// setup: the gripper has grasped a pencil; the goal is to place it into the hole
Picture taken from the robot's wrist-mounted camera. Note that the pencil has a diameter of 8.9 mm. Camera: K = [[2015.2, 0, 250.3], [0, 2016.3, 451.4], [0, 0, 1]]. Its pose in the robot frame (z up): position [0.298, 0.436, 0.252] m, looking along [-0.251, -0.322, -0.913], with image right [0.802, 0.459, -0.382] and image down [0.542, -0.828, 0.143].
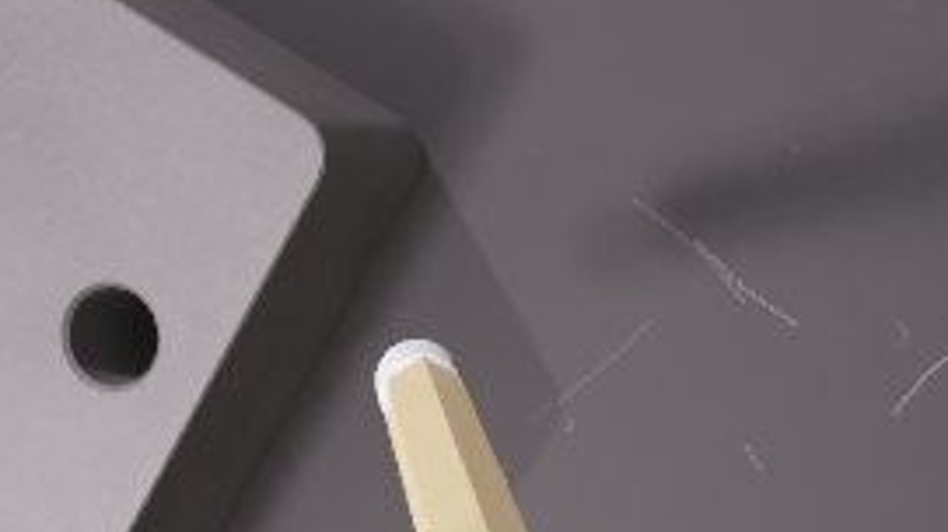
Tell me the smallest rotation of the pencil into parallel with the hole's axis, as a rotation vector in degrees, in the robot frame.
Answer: [5, -24, 0]

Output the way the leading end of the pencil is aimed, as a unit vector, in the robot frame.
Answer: [-0.40, -0.08, -0.91]

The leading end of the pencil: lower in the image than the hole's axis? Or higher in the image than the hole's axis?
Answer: Lower

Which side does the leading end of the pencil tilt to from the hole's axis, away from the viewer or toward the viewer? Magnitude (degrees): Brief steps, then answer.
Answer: Leading end at [415, 377]
50 mm back along its center line: [466, 523]
If it were straight, that would be at [235, 441]
The difference has a component of 184.1 px toward the viewer
At about 11.0 px/mm, that's 184.1 / 11.0 = 16.7 mm
Its back end leans asin(16.7 / 50) = 20° that way, so its leading end points away from the viewer
Answer: Away, 20 degrees

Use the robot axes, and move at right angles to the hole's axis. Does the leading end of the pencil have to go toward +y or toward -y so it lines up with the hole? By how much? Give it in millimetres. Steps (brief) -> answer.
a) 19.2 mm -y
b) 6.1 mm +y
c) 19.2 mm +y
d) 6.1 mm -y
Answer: Move toward the bottom of the picture ≈ -13.1 mm, along [0.72, -0.70, 0.00]
Move away from the viewer ≈ 39.4 mm, along [-0.70, -0.72, 0.00]
y: -13.1 × -0.7 + 39.4 × -0.72 = -19.2 mm
Answer: a

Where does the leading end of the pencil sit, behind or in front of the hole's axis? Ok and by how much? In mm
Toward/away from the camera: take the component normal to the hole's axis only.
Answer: In front, 39.4 mm

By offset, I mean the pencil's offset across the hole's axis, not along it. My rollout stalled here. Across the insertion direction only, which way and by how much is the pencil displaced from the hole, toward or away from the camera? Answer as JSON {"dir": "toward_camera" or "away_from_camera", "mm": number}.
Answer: {"dir": "toward_camera", "mm": 39.4}

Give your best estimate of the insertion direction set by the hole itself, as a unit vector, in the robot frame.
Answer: [0.00, 0.00, -1.00]

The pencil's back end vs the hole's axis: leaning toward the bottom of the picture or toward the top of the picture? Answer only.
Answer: Down

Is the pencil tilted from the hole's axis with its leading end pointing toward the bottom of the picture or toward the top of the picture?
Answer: Up
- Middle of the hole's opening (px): [110, 337]
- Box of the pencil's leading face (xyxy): [384, 346, 447, 407]
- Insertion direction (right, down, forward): [0.38, -0.14, 0.91]
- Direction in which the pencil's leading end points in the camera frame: [-0.01, -0.28, 0.96]
